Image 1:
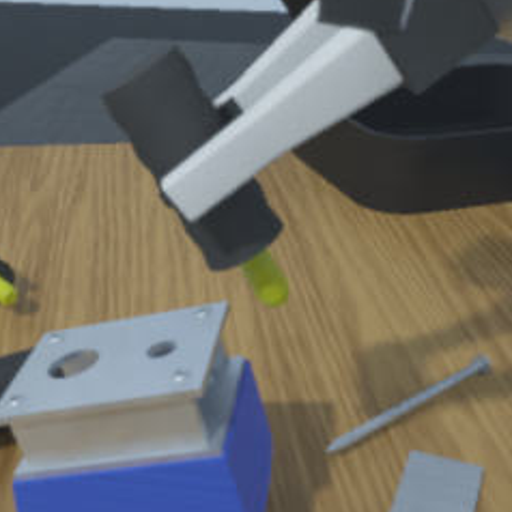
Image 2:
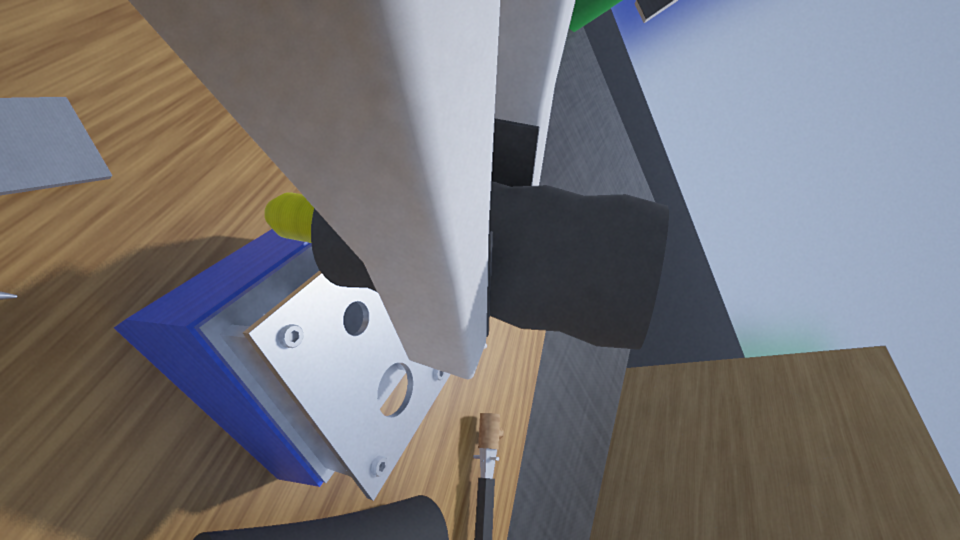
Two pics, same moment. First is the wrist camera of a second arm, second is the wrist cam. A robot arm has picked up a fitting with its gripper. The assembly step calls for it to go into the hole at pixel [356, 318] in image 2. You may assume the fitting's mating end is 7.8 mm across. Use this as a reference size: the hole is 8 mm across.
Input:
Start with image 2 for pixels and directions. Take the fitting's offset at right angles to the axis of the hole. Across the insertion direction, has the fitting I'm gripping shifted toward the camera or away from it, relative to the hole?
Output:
It has shifted toward the camera.

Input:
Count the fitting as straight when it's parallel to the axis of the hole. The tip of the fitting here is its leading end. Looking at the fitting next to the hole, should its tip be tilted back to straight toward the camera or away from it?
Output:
Its tip should be tilted back away from the camera.

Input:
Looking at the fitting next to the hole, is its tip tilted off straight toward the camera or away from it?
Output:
Its tip is tilted off toward the camera.

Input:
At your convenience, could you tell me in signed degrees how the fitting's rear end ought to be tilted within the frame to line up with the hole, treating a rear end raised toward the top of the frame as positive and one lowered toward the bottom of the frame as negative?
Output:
+11°

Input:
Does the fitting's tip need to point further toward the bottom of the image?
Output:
Yes

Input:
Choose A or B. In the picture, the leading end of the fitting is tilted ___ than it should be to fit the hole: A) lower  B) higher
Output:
B

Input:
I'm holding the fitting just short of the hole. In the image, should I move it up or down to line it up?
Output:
down

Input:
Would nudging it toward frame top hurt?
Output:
Yes

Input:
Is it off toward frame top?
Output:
Yes
